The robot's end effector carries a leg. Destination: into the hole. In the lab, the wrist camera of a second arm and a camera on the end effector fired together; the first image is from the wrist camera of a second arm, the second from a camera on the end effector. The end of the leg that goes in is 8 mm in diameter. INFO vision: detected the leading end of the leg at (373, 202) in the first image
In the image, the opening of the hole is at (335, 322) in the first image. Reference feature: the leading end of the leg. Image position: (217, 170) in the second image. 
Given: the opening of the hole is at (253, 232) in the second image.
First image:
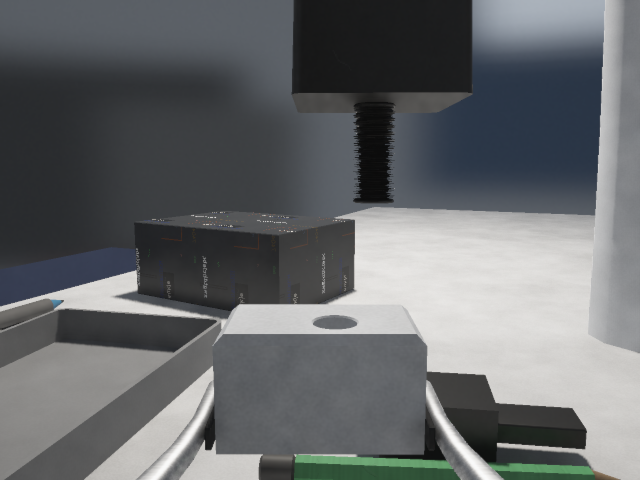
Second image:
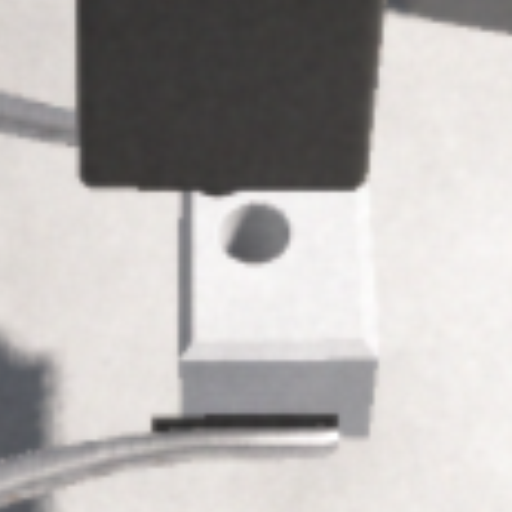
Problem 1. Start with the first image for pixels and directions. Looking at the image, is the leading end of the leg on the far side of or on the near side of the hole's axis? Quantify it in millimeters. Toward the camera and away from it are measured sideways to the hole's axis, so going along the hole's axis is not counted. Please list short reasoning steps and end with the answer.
The first image: leading end at (373, 202), hole at (335, 322)
The second image: leading end at (217, 170), hole at (253, 232)
Let g be the gap along the axis, d the offset away from the first image's camera, and s the offset to the right in the first image
s ≈ 7.3 mm
In the first image it looks 22.3 mm out along the axis: 0.95 g + 0.3 d - 0.01 s = 22.3
In the second image it looks -4.1 mm across the axis (right is positive): 1.0 d - 0.04 s = -4.1
Solving: g = 24.8 mm, d = -3.8 mm
So: 3.8 mm to the near side
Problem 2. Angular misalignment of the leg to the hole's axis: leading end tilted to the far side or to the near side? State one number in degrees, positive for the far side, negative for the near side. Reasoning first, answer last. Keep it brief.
Leading end at (373, 202)
30 mm back along its center line: (375, 37)
If it were straight, that would be at (376, 36)
The difference has a component of 1.3 px to the far side
At about 1.17 px/mm, that's 1.3 / 1.17 = 1.1 mm
Its rear end leans asin(1.1 / 30) = 2° that way, so its leading end points to the near side
So: -2
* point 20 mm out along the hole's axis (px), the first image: (335, 224)
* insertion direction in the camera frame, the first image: [0.00, 0.99, 0.16]
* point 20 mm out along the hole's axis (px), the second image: (254, 141)
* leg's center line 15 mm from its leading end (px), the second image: (221, 91)
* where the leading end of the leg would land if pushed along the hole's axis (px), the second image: (219, 281)
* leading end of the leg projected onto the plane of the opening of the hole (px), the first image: (371, 328)
